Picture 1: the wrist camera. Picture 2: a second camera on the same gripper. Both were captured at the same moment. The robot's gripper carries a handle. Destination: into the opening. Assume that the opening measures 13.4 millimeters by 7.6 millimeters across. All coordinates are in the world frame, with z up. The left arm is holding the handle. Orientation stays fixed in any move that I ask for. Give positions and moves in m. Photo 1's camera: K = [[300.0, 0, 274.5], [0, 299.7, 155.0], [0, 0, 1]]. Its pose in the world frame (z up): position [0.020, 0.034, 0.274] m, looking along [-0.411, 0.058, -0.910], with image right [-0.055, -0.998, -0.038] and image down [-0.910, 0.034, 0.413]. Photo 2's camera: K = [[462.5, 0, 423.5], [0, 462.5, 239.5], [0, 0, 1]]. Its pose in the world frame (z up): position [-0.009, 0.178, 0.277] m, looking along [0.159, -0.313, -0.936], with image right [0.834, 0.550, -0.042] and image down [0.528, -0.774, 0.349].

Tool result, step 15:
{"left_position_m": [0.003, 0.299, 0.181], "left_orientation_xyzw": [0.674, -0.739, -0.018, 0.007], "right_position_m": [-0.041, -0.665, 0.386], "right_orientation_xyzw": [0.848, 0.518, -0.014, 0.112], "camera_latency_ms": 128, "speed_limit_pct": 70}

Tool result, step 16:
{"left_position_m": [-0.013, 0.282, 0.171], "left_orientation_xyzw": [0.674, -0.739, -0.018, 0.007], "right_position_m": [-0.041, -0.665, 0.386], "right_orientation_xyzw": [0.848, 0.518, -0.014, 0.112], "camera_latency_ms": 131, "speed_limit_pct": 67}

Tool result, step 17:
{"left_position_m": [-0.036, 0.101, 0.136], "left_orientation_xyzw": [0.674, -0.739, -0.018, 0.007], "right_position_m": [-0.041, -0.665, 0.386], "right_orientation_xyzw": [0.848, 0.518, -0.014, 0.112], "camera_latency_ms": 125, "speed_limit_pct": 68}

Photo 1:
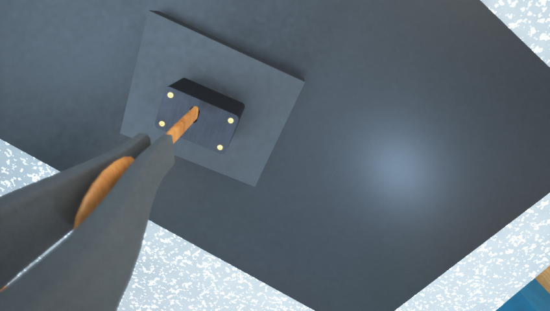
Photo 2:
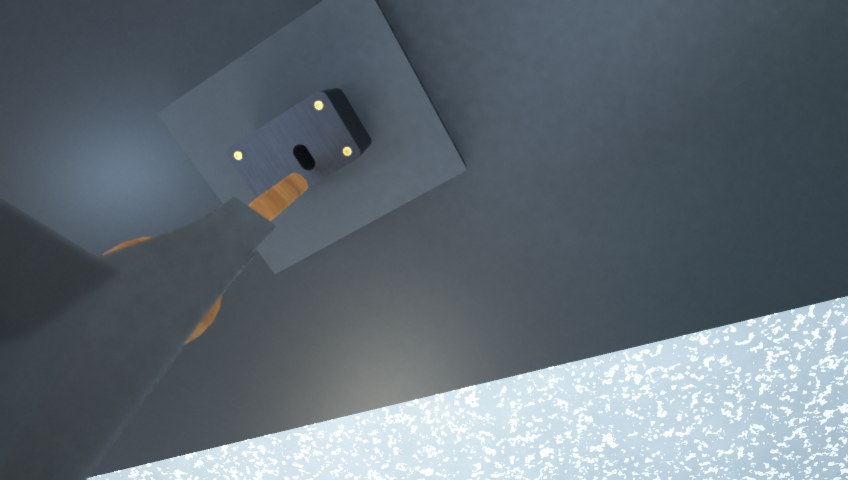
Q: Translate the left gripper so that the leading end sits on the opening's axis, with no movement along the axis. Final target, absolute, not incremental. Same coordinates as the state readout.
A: [-0.042, 0.107, 0.136]
